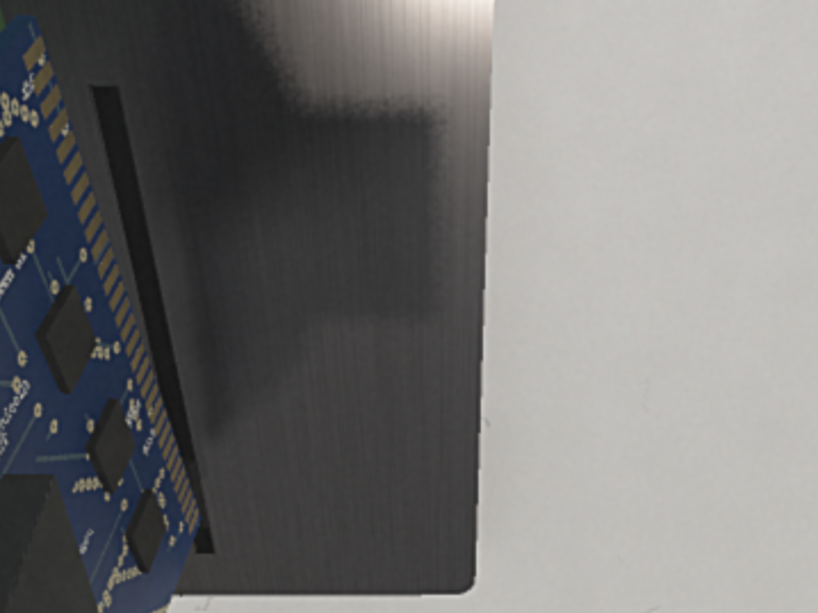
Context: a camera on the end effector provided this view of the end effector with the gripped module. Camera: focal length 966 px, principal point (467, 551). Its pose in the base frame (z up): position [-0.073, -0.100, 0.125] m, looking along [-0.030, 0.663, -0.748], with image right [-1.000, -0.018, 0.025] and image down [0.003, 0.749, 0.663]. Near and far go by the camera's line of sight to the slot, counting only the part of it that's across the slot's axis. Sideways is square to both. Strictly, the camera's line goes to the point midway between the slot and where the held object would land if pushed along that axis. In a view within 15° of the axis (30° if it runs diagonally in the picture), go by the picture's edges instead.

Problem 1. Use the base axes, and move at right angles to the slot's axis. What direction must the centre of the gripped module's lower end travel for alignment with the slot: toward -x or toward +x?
+x
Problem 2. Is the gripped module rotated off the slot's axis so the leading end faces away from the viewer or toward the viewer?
toward
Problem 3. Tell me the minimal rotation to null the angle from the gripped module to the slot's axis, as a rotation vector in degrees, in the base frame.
[12, -8, 0]
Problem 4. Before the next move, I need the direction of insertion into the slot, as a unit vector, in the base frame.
[0.00, 0.00, -1.00]
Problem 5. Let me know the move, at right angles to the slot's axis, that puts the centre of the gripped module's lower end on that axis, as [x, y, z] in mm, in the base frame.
[2.2, 12.7, 0.0]
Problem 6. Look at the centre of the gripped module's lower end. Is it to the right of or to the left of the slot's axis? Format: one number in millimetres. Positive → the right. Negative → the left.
-4.5
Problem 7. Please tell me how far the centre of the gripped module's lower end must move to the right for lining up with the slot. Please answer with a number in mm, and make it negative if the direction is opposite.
4.5
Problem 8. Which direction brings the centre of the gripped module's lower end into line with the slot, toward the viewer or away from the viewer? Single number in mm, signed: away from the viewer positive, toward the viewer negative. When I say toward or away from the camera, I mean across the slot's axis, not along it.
12.1
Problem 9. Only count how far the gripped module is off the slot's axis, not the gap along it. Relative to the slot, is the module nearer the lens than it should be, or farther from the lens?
Nearer
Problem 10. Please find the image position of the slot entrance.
(163, 362)
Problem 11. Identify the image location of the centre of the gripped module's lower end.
(132, 328)
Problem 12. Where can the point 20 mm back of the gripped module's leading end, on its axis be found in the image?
(62, 467)
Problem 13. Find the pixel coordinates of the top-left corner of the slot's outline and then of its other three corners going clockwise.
(91, 89), (116, 89), (214, 554), (196, 554)
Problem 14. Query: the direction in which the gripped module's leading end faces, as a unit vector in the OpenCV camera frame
[0.12, -0.79, 0.60]
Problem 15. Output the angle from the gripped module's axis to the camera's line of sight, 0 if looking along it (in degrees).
47°
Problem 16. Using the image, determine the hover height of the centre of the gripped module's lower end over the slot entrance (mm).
14.5 mm
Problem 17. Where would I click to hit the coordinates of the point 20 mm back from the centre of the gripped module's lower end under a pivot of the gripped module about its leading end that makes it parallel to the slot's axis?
(81, 435)
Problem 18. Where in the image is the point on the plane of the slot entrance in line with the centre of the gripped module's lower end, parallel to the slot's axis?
(161, 267)
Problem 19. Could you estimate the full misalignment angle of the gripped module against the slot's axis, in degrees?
14°
